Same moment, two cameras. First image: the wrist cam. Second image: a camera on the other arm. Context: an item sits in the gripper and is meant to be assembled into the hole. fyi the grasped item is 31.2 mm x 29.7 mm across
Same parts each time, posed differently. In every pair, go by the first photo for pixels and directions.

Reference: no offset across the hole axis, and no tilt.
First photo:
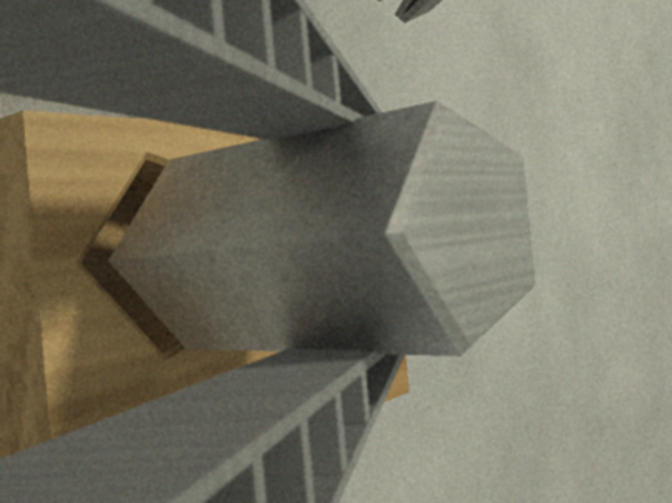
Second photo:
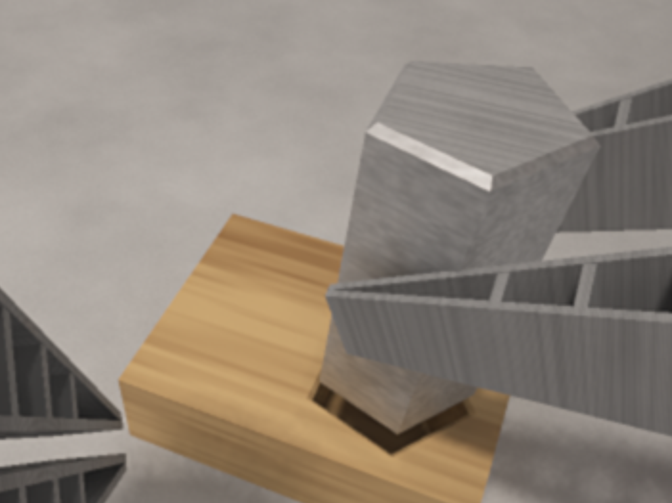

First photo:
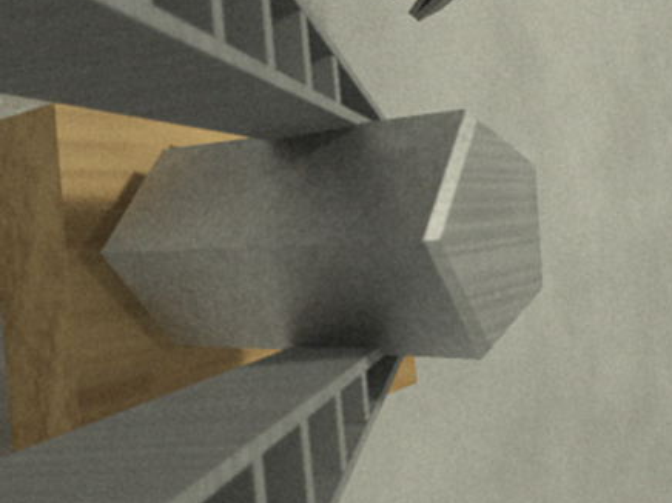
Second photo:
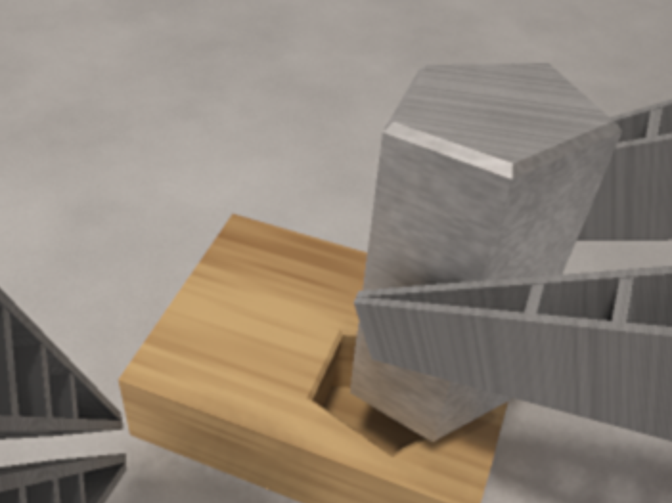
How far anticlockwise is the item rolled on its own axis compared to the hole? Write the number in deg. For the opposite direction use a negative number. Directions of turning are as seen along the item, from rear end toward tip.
0.0

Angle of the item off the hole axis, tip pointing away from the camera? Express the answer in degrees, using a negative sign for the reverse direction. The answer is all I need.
-4.8

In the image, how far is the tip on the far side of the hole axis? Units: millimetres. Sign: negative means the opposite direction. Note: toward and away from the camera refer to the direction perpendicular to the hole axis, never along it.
-6.7
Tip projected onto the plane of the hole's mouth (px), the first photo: (173, 246)

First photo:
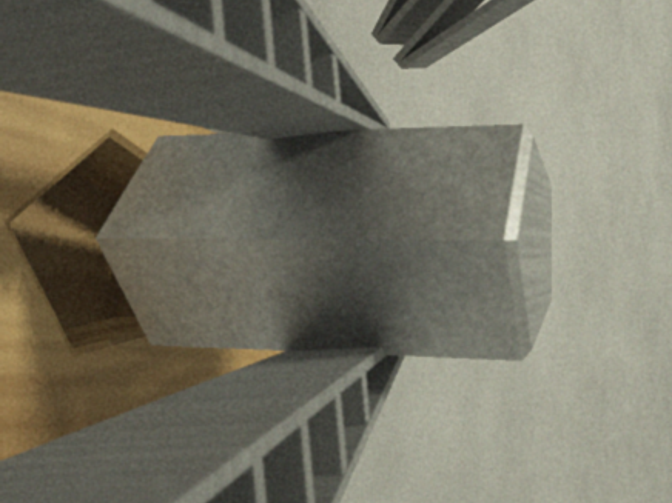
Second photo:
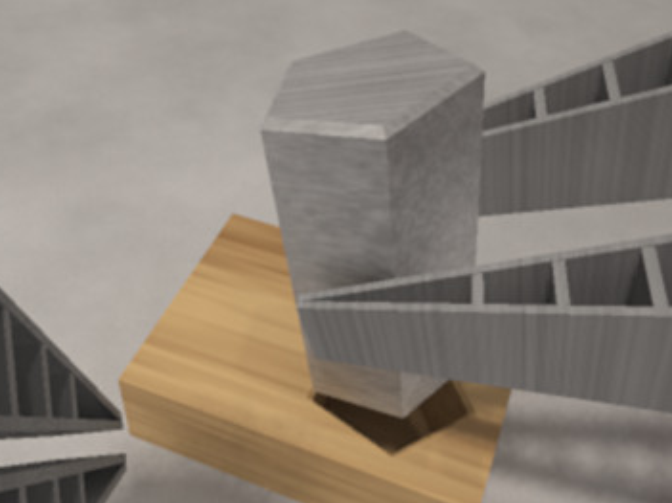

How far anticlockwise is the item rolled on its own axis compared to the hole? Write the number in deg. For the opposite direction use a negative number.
9.7

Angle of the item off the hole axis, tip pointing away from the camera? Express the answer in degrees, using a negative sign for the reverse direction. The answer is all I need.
-14.4

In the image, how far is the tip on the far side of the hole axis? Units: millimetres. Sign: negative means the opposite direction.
2.2
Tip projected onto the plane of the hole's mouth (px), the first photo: (140, 242)

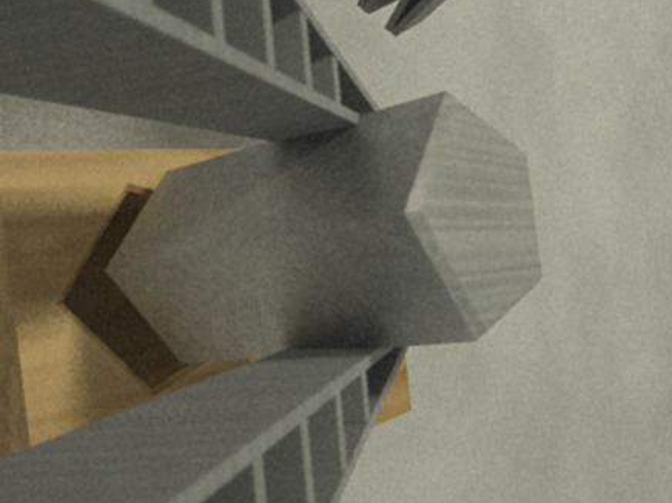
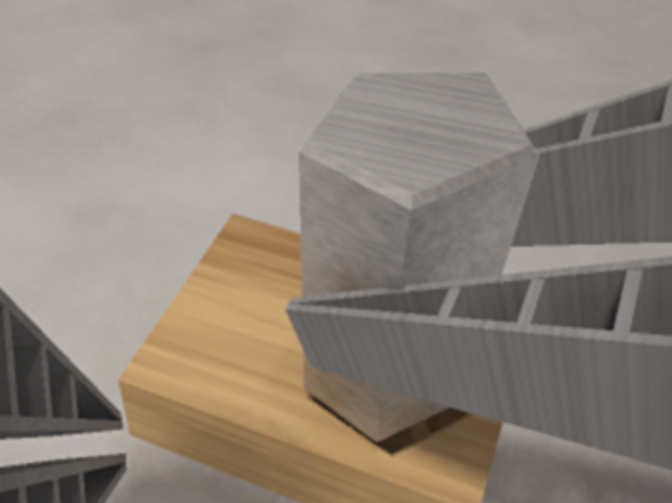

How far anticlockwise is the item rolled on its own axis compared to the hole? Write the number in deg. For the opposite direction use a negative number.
-4.5

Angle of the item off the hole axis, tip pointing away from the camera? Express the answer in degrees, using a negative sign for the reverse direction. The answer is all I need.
-4.9

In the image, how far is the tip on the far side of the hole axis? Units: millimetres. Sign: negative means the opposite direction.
1.6
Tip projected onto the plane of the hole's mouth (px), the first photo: (181, 266)
